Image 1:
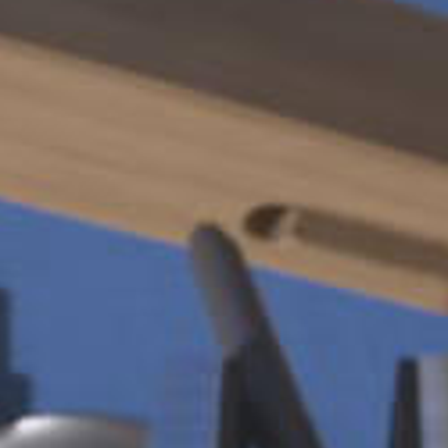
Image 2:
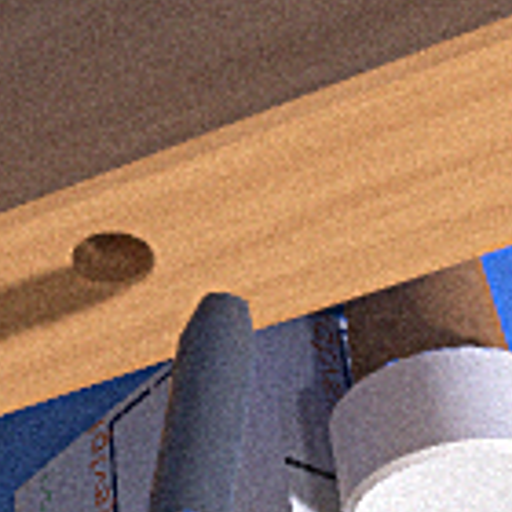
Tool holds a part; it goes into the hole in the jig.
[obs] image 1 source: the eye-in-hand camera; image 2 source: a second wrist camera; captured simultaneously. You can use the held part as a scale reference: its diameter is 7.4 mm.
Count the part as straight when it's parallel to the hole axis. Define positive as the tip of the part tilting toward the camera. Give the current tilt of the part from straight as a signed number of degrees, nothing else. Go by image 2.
13
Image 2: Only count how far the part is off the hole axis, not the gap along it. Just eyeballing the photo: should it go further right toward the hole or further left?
It should go further left.
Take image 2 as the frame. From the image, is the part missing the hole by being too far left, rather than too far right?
No
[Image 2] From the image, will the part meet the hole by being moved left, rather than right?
Yes
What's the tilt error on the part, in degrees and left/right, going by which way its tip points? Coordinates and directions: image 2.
15° right
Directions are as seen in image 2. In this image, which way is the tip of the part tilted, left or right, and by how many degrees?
Right, 15 degrees
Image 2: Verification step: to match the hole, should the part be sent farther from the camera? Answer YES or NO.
YES
